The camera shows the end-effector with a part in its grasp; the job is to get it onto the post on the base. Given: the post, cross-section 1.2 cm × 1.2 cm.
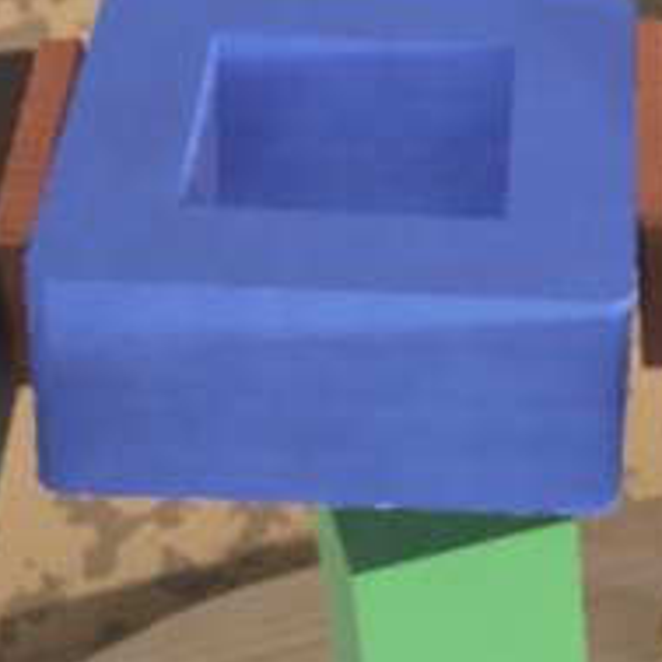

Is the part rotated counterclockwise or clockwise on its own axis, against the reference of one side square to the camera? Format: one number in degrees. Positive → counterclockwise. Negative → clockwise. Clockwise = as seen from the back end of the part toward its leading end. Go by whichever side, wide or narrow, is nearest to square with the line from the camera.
-4
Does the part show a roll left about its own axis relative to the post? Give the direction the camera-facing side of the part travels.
Yes
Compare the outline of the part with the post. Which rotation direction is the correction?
Counterclockwise
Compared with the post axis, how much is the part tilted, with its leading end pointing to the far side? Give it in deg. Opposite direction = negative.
-3
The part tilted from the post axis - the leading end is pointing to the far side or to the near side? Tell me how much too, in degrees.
3° to the near side
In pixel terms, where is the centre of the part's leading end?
[351, 331]
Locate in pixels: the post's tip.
[436, 471]
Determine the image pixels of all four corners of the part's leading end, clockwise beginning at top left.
[117, 167], [621, 191], [619, 520], [32, 498]
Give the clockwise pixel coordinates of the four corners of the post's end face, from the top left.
[301, 425], [514, 374], [576, 519], [351, 576]
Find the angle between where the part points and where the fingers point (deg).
94
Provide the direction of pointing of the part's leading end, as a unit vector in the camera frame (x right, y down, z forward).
[-0.08, 0.85, 0.53]
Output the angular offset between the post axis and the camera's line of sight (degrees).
46
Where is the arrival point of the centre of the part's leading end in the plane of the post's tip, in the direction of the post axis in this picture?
[369, 484]
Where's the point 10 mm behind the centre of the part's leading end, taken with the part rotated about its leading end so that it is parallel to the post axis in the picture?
[333, 177]
